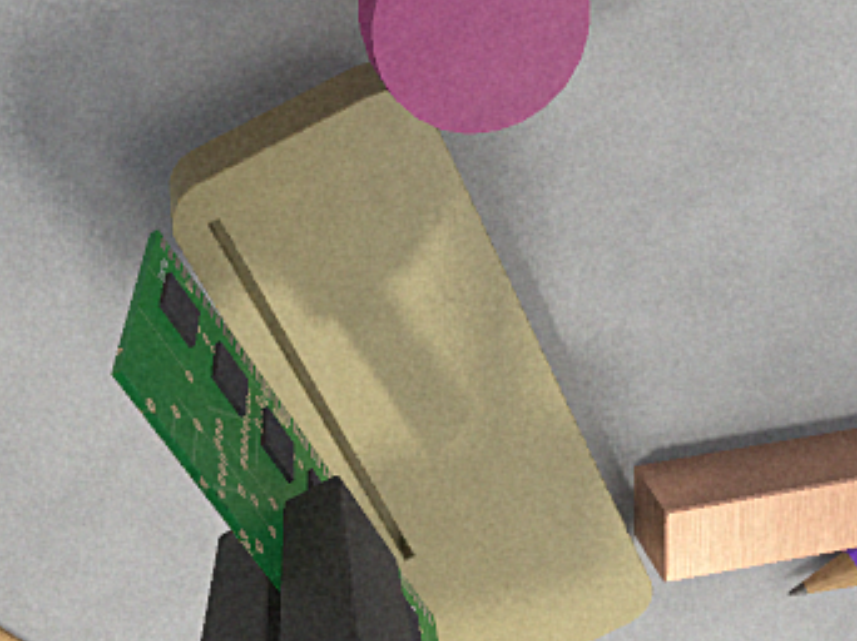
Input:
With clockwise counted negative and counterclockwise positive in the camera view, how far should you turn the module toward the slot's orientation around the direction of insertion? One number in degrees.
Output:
-4.7°

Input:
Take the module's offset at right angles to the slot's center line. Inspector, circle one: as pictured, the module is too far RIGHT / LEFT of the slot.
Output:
Left

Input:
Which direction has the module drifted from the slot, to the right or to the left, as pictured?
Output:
It has drifted to the left.

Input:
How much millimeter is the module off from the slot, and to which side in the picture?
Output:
4.6 mm to the left

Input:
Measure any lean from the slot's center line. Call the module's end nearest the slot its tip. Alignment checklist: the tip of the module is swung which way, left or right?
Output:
right

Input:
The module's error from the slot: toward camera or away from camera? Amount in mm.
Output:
Toward camera, 16.3 mm.
